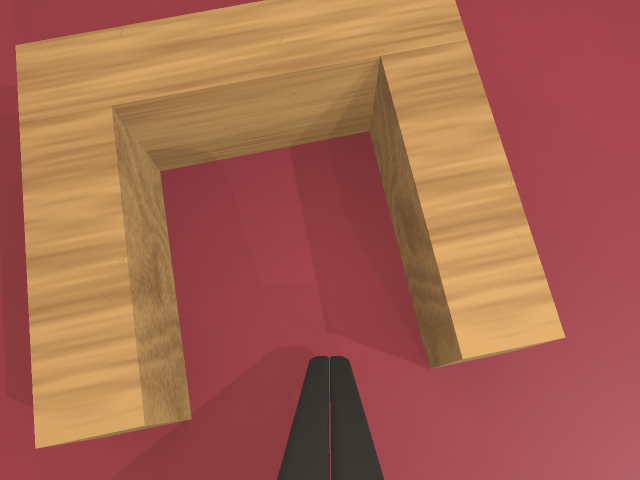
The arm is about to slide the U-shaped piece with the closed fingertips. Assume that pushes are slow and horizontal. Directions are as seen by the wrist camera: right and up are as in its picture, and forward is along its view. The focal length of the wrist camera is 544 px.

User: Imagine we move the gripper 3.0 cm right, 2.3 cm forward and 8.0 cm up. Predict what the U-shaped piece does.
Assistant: It slides, and turns counterclockwise by about 35° (seen from above).
